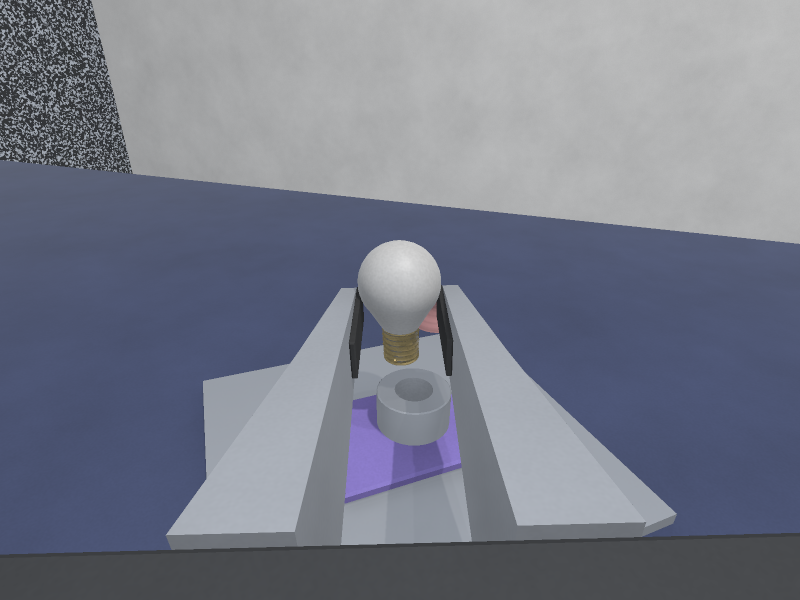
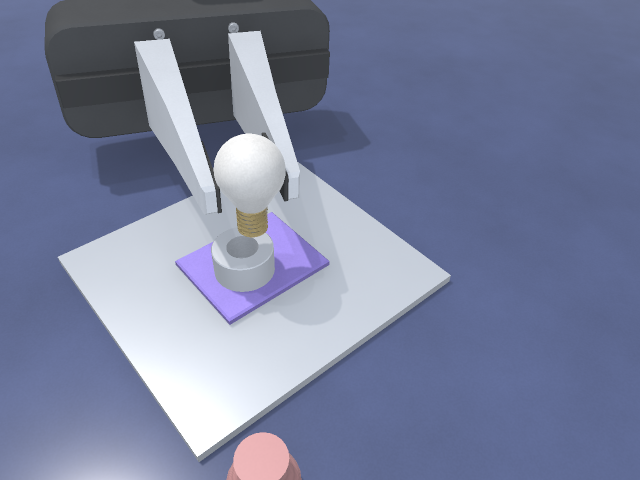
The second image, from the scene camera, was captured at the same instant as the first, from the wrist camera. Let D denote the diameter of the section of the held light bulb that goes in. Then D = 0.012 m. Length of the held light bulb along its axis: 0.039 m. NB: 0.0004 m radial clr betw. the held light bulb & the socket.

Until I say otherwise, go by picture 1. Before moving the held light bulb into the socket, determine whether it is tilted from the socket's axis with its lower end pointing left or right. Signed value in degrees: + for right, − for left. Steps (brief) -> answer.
Lower end at [401, 355]
30 mm back along its center line: [399, 272]
If it were straight, that would be at [402, 271]
The difference has a component of 3.3 px left
At about 3.34 px/mm, that's 3.3 / 3.34 = 1.0 mm
Its rear end leans asin(1.0 / 30) = 2° that way, so its lower end points right
Answer: 2

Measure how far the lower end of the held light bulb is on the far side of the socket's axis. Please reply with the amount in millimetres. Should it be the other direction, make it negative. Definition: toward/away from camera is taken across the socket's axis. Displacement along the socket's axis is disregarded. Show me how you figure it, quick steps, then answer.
Picture 1: lower end at [401, 355], socket at [413, 389]
Picture 2: lower end at [252, 228], socket at [242, 246]
Let g be the gap along the axis, d the offset away from picture 1's camera, and s the offset to the right in picture 1
s ≈ -4.4 mm
In picture 1 it looks 10.6 mm out along the axis: 0.8 g + 0.6 d + 0.01 s = 10.6
In picture 2 it looks 6.7 mm out along the axis: 0.72 g - 0.69 d - 0.09 s = 6.7
Solving: g = 11.3 mm, d = 2.7 mm
Answer: 2.7
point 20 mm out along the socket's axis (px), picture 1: [415, 337]
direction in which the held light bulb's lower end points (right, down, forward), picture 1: [0.02, 0.88, 0.47]
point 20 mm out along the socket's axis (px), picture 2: [238, 208]
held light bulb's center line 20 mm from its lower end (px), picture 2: [250, 185]
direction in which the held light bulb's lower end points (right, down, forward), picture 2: [-0.04, 0.75, 0.66]
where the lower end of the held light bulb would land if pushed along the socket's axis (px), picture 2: [254, 249]
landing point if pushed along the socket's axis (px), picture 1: [401, 384]
